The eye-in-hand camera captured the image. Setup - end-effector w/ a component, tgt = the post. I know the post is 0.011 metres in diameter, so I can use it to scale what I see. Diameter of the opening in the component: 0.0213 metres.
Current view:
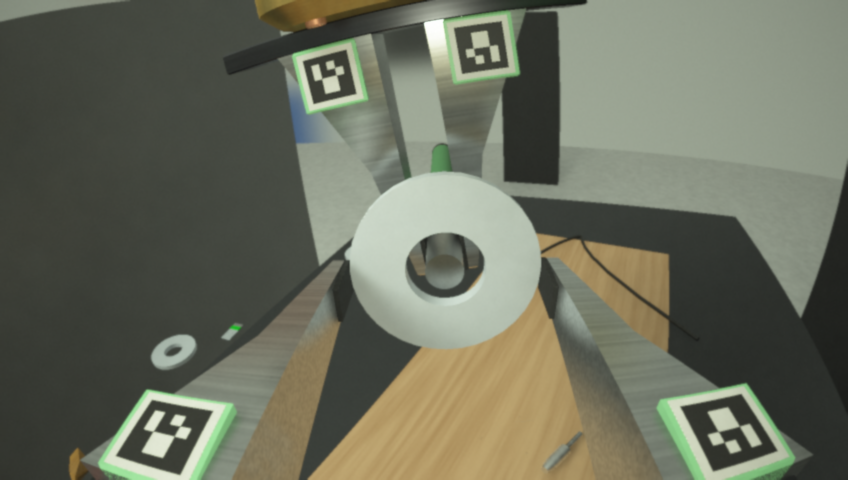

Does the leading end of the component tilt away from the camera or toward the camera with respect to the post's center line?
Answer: Away

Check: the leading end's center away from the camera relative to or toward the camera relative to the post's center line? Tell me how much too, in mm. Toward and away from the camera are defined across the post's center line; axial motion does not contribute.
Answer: Toward, 4 mm

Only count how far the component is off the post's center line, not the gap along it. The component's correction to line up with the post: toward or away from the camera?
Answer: Away
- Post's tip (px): (444, 272)
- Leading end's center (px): (445, 263)
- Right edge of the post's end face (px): (464, 271)
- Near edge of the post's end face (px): (444, 254)
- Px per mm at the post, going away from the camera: 3.1
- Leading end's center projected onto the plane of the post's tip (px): (445, 258)
